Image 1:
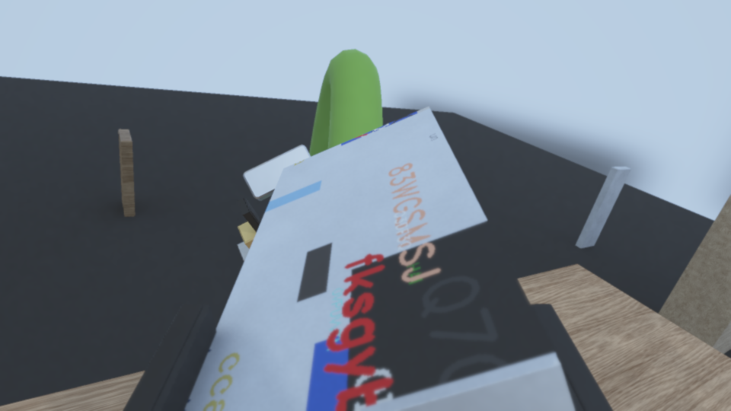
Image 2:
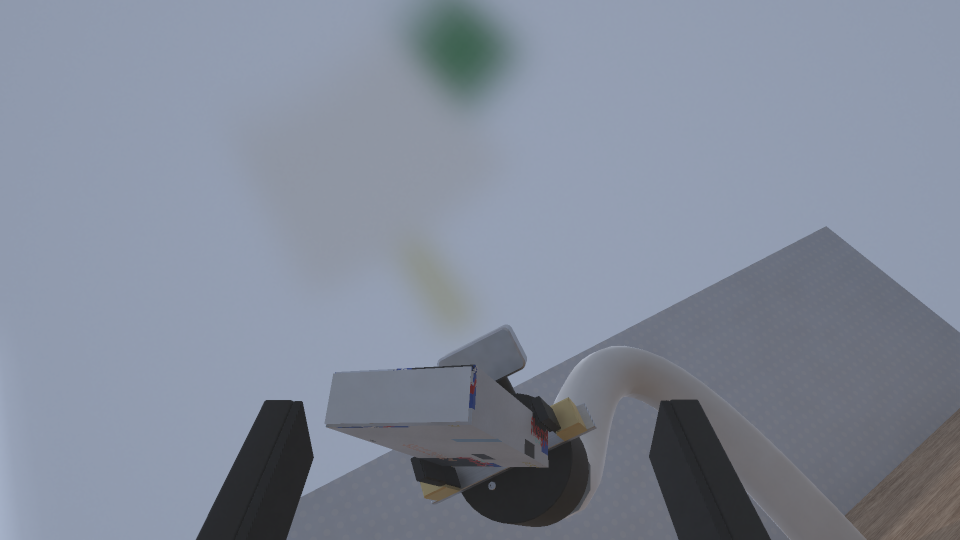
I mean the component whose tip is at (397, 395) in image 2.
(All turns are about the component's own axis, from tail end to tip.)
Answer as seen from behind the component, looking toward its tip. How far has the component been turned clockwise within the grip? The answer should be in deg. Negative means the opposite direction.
-24
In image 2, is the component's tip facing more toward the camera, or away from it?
toward
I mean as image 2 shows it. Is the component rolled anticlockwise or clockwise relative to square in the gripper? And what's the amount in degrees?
clockwise, 24 degrees
